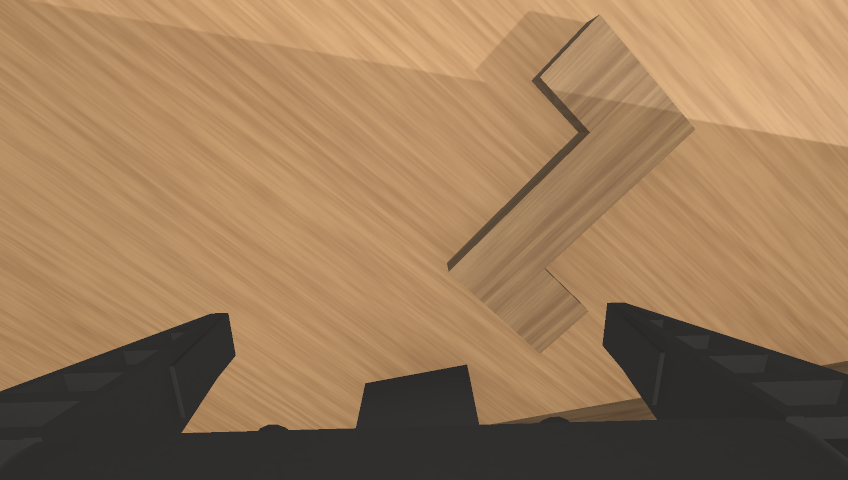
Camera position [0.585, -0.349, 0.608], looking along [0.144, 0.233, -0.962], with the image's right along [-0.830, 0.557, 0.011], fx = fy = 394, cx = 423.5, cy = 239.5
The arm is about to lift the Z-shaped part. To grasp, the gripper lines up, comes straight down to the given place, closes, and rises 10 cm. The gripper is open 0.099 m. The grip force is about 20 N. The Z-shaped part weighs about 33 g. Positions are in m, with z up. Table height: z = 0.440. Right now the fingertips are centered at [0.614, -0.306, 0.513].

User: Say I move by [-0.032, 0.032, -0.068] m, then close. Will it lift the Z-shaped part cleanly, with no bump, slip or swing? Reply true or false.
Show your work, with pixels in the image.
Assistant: Open fingertips: [406, 273] and [632, 267]
Their height above the table: 0.006 m
Way in: clear.
The fingers overlap it by 0.006 m from their tips.
Width at the pads: 0.051 m
Once gripped, the pads press on it about 20° from head-on.
Weight: about 33 g
Center of mass: [561, 201], 0.037 m horizontally from the middle of where it's gripped
The pads can hold that.
Answer: true

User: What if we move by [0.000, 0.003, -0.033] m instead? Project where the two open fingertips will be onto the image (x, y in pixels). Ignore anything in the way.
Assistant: [282, 293] and [565, 286]

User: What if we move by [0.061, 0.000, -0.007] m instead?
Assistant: [91, 423] and [415, 414]

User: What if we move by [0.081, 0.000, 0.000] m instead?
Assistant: [25, 471] and [360, 462]

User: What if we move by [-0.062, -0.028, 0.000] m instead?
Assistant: [359, 104] and [795, 93]

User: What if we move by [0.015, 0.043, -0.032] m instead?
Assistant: [318, 396] and [582, 389]

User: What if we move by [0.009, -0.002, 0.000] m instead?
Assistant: [201, 346] and [569, 336]

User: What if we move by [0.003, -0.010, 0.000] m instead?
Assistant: [198, 310] and [577, 300]

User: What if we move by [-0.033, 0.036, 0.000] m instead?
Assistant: [412, 371] and [771, 362]
